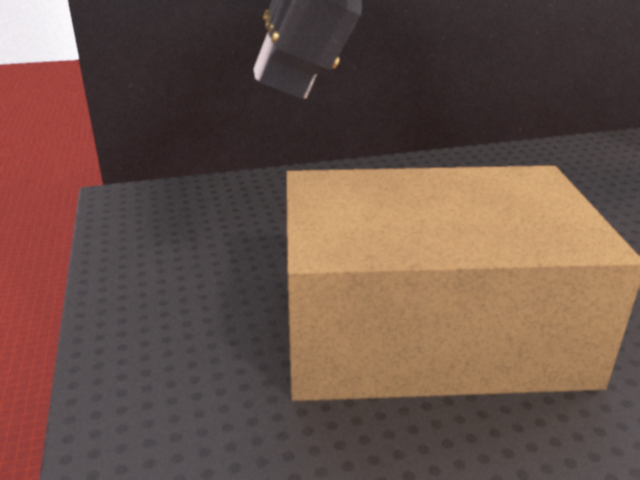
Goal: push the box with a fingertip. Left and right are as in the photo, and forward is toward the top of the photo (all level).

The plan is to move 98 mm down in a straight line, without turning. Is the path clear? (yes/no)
no
